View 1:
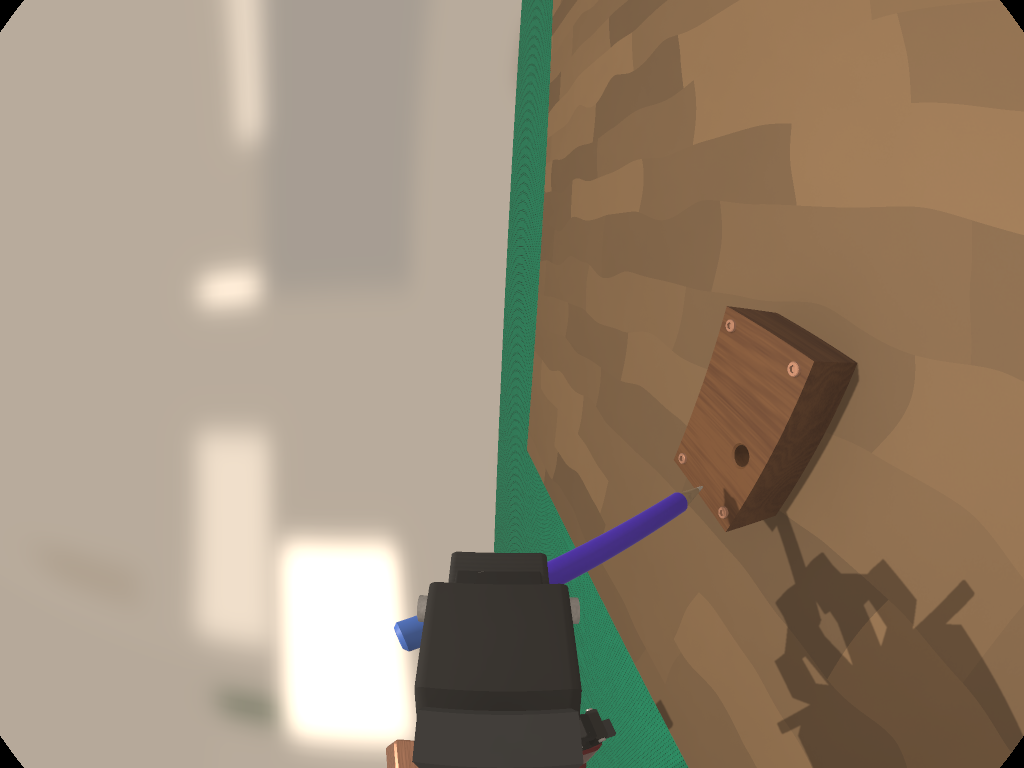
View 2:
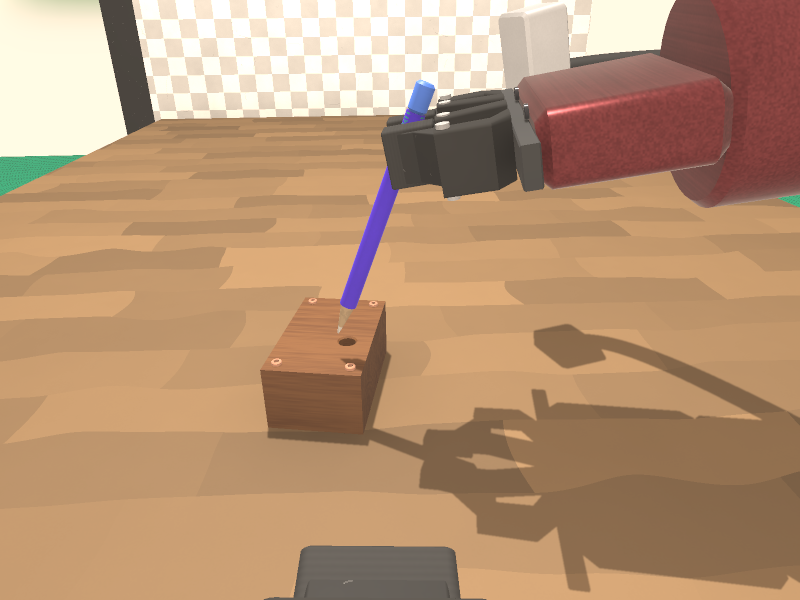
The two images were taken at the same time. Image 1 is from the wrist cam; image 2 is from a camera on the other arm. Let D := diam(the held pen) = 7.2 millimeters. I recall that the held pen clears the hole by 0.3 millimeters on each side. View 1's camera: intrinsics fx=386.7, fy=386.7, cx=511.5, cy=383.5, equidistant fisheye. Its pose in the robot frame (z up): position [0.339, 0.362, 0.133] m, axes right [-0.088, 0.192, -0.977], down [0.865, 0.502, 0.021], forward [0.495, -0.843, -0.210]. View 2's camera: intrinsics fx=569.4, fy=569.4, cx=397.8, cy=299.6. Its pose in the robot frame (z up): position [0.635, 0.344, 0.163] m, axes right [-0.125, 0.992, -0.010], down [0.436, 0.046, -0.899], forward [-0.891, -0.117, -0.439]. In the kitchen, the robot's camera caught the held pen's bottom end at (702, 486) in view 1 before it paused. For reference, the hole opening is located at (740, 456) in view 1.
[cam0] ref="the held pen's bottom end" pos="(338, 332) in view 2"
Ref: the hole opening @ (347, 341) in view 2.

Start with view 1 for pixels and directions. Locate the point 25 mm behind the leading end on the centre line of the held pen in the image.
(659, 514)
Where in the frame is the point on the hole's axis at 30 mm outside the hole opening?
(674, 467)
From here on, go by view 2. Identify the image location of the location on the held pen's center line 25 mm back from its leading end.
(355, 283)
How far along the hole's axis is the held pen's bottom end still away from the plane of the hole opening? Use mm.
11.5 mm
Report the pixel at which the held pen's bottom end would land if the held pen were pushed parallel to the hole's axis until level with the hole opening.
(339, 355)
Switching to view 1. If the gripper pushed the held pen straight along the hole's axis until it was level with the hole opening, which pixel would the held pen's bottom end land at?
(725, 481)
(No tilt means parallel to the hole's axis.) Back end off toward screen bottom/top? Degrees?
Toward screen bottom, 14°
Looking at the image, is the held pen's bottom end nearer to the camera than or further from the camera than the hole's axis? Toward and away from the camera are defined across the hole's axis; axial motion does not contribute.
Further
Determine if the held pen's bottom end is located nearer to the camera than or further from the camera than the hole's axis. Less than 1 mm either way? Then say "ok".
Further
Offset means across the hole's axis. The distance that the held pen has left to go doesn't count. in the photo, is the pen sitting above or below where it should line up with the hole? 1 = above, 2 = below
2
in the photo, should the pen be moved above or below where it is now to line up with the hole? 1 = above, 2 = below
1
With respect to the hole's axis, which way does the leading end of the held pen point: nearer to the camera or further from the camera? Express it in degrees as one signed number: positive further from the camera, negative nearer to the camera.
15
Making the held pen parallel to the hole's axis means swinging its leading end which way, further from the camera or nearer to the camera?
Nearer
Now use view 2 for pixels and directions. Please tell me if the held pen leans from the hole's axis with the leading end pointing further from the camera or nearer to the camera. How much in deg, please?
4° further
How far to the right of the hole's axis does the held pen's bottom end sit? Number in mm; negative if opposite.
-3.8
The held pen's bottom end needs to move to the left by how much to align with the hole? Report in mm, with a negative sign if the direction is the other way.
-3.8
